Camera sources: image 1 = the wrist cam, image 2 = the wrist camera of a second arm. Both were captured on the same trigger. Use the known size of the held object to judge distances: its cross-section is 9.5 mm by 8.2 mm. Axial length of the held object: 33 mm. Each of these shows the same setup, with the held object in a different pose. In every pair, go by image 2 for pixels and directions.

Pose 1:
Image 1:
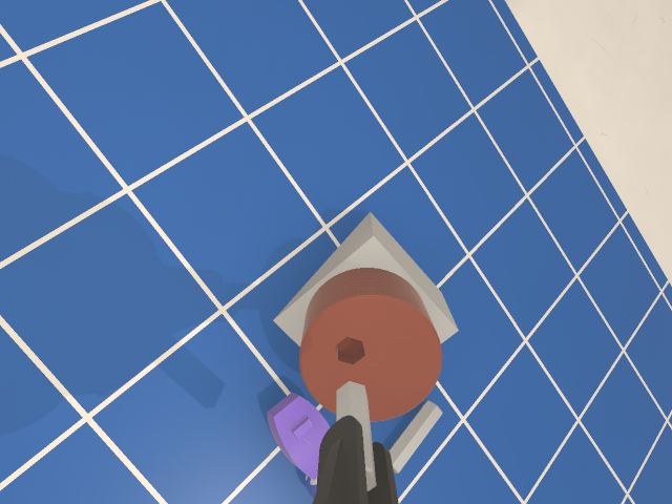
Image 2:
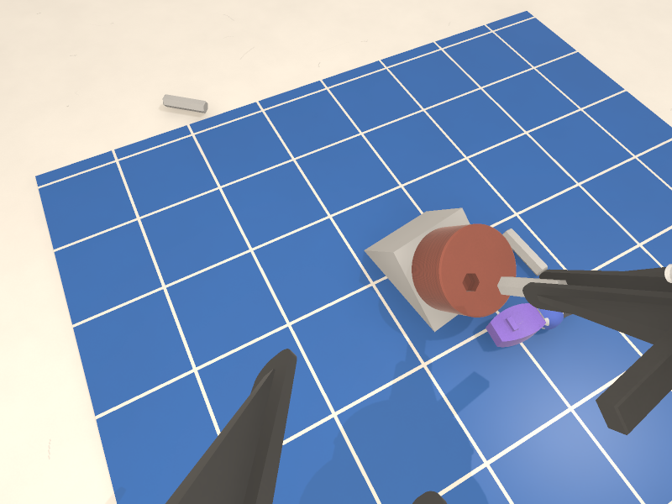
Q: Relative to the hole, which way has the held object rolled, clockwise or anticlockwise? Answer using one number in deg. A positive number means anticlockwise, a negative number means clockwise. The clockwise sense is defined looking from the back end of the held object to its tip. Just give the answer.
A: 0.0

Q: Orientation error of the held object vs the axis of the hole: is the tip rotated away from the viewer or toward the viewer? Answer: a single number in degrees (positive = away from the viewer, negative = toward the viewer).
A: 0.0

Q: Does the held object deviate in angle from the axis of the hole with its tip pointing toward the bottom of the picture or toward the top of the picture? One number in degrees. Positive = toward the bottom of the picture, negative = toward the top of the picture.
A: 0.0

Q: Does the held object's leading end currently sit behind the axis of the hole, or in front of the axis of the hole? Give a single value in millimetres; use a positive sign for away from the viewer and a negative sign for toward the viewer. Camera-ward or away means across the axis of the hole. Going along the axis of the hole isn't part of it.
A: 0.0

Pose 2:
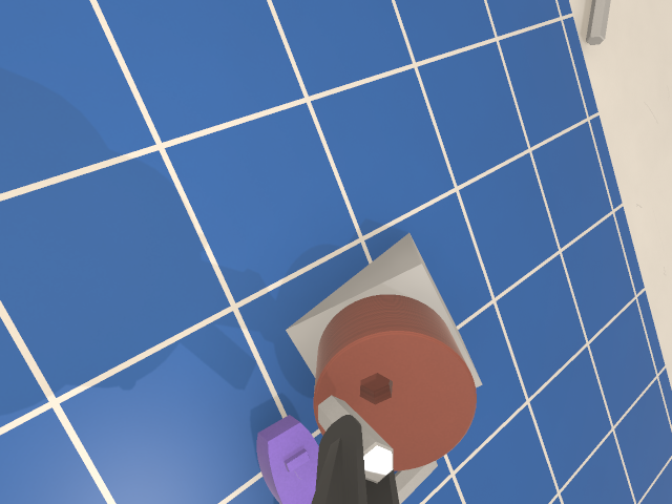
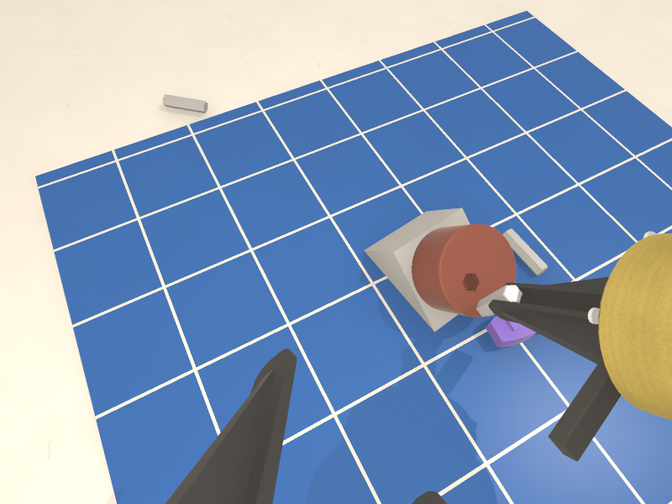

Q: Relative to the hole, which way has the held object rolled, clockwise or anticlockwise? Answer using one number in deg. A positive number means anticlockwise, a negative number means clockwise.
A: 1.3

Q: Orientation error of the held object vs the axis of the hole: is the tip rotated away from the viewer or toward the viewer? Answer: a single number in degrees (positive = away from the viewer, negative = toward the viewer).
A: 18.6

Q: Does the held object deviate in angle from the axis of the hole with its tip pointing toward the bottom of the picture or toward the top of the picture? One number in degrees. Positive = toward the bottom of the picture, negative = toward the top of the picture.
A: 15.9

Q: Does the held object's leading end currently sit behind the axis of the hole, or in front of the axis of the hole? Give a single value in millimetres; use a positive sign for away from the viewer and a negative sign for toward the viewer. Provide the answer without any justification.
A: 5.9
